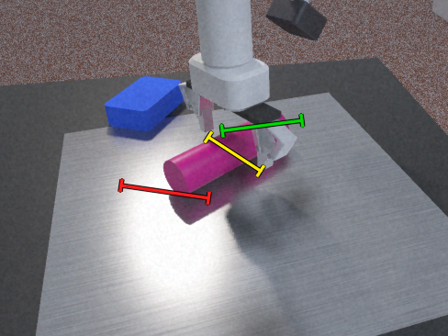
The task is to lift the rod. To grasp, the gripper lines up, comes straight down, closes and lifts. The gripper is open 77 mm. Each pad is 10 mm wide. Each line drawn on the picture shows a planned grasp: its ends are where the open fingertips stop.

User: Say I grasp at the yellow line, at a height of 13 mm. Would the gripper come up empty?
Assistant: No
